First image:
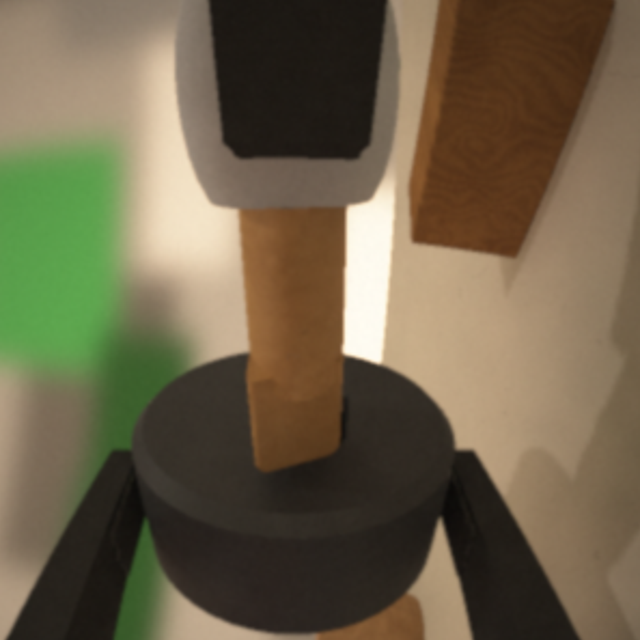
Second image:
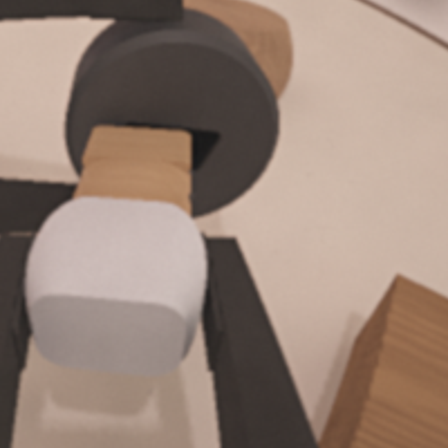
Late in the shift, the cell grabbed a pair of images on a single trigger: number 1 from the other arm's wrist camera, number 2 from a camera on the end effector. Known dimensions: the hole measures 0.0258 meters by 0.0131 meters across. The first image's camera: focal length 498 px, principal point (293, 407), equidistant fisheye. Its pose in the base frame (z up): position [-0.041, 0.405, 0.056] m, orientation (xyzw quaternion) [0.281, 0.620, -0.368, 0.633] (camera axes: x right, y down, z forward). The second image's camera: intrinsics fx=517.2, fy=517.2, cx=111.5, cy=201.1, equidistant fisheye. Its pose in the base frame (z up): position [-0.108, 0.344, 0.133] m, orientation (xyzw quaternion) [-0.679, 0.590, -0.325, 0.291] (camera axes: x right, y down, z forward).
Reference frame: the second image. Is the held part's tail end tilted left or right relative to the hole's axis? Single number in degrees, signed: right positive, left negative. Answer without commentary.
-6
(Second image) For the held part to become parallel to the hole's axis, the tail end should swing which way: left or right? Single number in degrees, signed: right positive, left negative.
+6
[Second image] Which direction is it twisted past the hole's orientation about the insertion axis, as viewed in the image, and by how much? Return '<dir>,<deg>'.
counterclockwise,6
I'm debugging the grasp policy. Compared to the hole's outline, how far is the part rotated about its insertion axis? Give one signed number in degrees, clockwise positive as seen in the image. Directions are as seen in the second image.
-6°
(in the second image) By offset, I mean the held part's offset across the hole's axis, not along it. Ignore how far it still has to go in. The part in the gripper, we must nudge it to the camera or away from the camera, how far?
Away from the camera, 3.2 mm.
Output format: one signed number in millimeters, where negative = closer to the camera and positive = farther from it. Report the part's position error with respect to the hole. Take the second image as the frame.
-3.2
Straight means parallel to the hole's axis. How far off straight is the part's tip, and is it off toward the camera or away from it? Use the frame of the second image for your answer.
3°, away from the camera
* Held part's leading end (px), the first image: (298, 419)
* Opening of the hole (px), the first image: (309, 413)
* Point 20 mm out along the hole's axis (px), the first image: (312, 308)
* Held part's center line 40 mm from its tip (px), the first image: (291, 169)
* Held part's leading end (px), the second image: (141, 149)
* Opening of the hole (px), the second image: (170, 149)
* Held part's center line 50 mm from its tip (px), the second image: (118, 277)
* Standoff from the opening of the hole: 3.6 mm
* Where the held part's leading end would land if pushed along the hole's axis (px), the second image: (140, 142)
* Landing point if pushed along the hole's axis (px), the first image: (298, 438)
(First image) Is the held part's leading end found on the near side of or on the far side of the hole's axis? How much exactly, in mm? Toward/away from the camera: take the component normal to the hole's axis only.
Near side, 8.1 mm
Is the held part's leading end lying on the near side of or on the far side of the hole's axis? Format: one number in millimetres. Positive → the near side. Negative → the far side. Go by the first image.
+8.1
